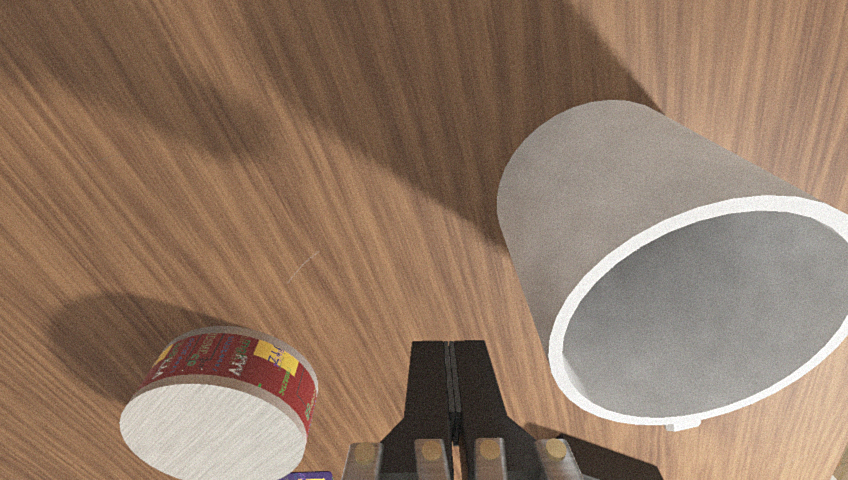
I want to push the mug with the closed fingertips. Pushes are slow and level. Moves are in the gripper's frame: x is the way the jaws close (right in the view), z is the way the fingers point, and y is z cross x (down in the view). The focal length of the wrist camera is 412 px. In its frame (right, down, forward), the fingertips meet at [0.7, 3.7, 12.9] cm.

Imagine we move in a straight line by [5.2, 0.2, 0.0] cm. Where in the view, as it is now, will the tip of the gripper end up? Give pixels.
[608, 361]

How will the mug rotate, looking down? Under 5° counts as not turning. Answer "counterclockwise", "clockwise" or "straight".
counterclockwise

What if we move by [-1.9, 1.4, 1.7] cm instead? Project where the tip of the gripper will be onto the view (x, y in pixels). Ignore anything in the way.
[391, 349]
